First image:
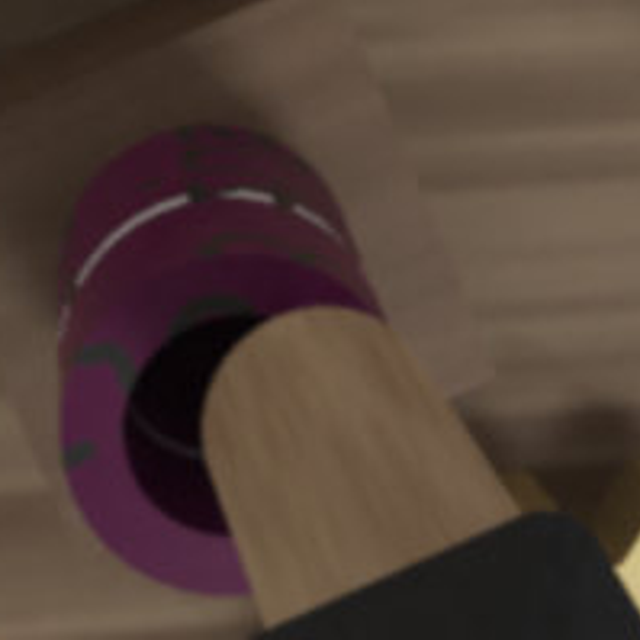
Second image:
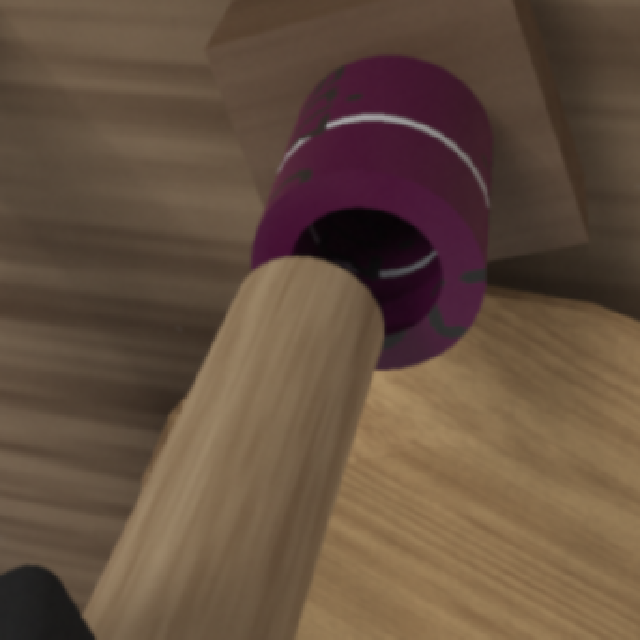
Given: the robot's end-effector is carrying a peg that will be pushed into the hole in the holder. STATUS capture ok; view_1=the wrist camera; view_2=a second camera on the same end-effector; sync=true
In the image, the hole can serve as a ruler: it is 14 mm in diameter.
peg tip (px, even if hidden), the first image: (313, 411)
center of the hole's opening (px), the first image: (237, 425)
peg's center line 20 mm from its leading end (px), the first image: (379, 543)
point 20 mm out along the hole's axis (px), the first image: (266, 567)
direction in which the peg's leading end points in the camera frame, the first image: [-0.19, -0.06, 0.98]
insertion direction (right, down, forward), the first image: [-0.13, -0.09, 0.99]
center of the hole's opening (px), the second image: (364, 273)
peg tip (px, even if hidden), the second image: (311, 310)
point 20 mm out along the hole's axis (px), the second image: (340, 387)
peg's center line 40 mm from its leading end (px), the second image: (201, 597)
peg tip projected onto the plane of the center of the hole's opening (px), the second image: (317, 288)
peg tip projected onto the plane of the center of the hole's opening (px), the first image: (305, 384)
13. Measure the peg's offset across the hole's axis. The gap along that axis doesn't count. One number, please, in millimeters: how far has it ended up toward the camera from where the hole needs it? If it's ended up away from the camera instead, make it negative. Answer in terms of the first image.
+1.4 mm
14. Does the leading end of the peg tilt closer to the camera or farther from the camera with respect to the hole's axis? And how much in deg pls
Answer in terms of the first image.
farther, 1°
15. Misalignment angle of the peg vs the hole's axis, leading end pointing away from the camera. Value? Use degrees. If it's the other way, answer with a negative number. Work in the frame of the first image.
1
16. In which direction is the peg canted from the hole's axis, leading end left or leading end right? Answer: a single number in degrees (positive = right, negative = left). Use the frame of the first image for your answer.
-4
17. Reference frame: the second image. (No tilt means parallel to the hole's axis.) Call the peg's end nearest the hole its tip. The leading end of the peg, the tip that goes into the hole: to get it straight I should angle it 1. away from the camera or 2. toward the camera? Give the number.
1
